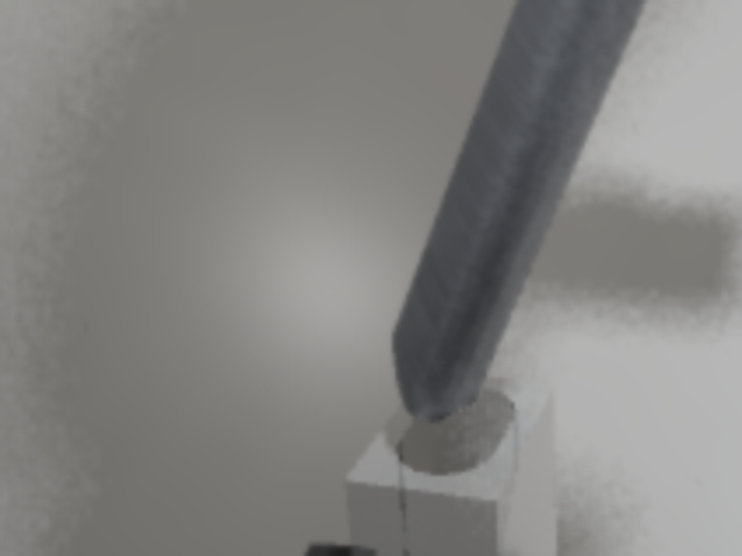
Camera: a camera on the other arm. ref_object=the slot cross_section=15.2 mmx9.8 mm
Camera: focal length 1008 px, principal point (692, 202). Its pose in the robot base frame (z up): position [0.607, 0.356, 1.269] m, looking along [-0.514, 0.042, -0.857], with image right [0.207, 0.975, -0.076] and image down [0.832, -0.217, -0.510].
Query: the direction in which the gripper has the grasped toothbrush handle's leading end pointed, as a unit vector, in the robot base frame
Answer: [0.41, -0.56, -0.72]
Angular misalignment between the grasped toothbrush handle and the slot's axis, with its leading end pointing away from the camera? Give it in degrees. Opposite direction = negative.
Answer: +8.3
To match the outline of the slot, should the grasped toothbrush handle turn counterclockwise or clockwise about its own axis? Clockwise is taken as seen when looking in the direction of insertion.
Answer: Clockwise
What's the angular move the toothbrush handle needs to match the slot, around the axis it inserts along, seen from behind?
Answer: 37.6 degrees clockwise
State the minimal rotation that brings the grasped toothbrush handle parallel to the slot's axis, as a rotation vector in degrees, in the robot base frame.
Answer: [16, -5, 13]
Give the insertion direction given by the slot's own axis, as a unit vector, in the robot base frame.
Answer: [0.56, -0.23, -0.79]
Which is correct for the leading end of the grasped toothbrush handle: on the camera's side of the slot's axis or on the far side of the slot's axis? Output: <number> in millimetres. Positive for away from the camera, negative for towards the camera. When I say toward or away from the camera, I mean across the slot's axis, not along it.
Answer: -1.3
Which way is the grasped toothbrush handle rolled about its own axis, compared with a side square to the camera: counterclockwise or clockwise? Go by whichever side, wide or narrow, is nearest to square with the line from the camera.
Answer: Counterclockwise
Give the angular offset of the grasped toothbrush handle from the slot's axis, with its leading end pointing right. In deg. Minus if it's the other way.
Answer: -19.7
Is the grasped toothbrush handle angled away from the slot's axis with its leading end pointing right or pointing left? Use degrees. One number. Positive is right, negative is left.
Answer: -19.7
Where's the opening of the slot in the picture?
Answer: (458, 428)
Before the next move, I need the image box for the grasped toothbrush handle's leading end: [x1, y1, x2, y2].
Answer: [396, 370, 447, 422]
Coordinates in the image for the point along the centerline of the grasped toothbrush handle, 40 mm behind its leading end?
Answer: (568, 29)
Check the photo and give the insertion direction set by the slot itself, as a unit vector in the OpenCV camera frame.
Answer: [-0.05, 0.92, 0.38]
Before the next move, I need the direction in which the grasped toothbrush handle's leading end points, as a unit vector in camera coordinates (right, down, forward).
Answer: [-0.41, 0.83, 0.39]
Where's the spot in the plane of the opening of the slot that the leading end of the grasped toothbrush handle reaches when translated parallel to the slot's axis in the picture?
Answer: (424, 439)
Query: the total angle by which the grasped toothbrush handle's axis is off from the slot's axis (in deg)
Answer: 21.3°
